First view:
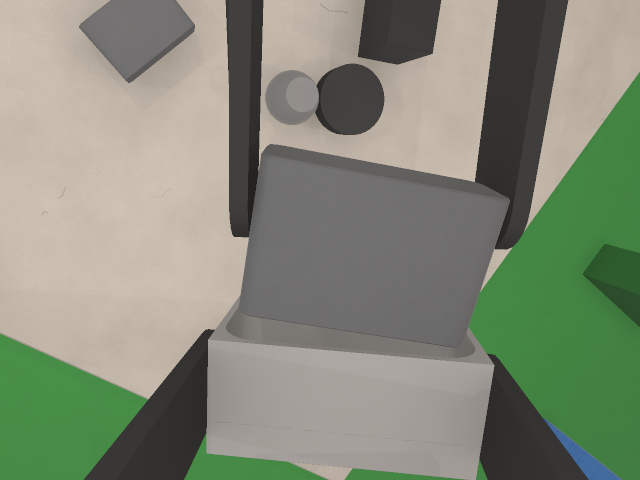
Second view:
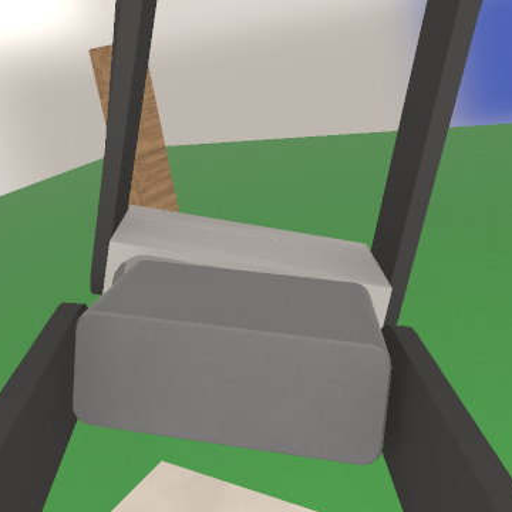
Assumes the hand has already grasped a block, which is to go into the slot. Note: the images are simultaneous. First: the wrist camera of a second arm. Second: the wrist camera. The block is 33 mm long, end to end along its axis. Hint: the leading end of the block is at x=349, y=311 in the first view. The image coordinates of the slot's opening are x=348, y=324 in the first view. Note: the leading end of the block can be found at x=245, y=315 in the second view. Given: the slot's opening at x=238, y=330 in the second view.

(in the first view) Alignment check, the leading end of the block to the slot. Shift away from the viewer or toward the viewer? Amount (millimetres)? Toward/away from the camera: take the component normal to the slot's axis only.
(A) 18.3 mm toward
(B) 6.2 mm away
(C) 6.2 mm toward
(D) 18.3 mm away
B
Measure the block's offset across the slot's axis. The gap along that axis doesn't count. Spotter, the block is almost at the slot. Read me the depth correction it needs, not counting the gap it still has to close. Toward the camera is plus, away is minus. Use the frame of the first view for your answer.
-6.2 mm
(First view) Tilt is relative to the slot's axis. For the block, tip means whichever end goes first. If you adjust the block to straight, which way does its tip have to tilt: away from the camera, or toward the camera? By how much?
Toward the camera, 5 degrees
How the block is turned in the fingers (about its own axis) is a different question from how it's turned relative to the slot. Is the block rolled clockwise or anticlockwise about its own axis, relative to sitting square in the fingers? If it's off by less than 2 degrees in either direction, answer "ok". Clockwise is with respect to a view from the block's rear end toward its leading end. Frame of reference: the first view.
ok
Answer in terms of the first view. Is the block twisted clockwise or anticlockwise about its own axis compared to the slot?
anticlockwise
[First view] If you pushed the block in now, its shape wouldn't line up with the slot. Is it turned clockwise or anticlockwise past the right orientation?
It's turned anticlockwise past it.
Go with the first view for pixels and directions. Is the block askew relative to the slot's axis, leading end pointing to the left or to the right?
left
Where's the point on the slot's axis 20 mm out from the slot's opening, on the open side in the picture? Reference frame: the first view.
x=355, y=244
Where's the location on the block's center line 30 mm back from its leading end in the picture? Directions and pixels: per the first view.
x=379, y=183
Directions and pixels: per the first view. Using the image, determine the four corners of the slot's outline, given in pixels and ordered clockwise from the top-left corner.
x=245, y=296, x=453, y=313, x=483, y=360, x=218, y=337
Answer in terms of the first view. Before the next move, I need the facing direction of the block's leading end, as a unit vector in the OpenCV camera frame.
[-0.19, 0.93, 0.30]
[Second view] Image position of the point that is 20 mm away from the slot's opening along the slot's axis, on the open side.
x=238, y=380
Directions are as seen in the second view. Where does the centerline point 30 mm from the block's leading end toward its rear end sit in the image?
x=226, y=379
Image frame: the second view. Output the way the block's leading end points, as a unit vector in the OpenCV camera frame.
[0.15, -0.11, 0.98]
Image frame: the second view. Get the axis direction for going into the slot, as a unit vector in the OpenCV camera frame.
[0.04, -0.23, 0.97]
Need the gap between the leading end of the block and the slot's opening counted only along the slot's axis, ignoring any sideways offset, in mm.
5.6 mm
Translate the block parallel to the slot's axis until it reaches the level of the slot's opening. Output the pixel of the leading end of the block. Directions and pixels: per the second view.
x=244, y=304
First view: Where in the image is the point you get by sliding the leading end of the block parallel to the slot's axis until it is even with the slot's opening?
x=347, y=334
